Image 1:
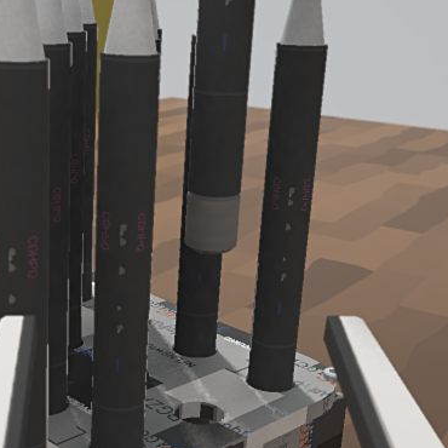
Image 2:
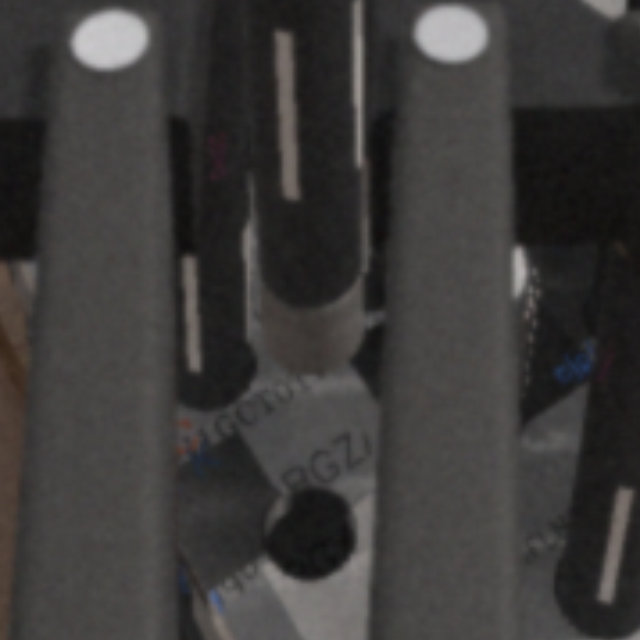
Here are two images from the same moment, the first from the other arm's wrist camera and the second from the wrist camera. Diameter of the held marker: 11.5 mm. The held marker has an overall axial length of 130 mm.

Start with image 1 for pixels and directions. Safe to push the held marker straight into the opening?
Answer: Yes. It's lined up and straight, so guide it straight in.
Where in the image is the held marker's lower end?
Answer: [210, 246]
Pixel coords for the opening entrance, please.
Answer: [199, 411]
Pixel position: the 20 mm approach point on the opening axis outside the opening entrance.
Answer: [204, 333]
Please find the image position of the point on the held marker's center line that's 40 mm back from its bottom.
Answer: [222, 63]
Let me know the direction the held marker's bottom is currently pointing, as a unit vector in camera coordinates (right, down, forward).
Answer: [-0.02, 0.93, 0.36]
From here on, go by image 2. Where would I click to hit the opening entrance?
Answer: [311, 530]
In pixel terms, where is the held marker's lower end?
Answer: [313, 333]
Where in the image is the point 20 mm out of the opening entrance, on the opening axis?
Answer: [312, 439]
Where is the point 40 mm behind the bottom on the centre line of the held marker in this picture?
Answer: [304, 92]
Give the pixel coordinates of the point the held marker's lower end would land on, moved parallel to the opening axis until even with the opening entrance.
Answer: [311, 529]
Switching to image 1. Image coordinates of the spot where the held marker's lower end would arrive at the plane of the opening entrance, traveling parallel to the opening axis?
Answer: [199, 411]
